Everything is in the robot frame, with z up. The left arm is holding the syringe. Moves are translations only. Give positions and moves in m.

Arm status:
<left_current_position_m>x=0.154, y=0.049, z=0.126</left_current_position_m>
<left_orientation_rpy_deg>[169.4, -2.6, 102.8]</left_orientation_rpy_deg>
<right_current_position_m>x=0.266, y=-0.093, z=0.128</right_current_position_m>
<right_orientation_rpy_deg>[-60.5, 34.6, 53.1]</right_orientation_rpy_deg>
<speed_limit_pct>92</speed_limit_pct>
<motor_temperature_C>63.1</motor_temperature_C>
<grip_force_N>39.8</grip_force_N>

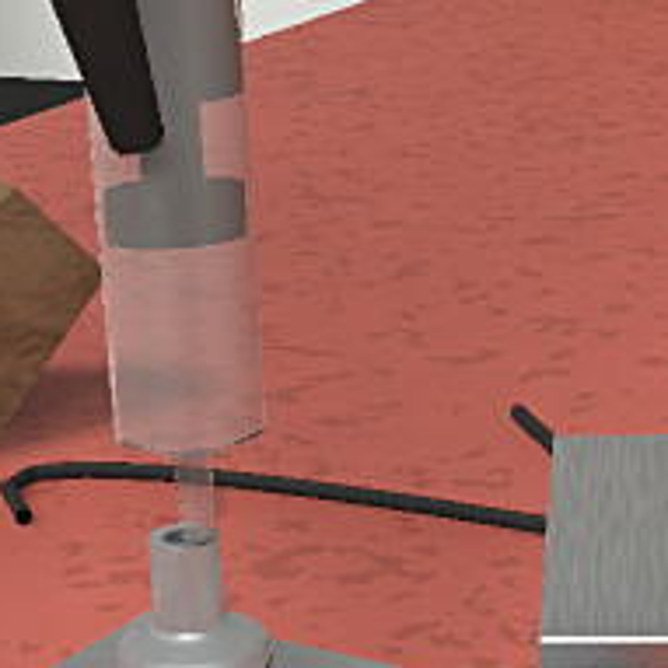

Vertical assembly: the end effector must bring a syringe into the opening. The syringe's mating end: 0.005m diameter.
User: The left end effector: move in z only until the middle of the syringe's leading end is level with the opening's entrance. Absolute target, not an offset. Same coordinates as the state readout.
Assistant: x=0.154, y=0.049, z=0.126

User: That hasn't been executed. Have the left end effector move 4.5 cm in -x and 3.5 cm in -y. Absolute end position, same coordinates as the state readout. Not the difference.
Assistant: x=0.109, y=0.014, z=0.126
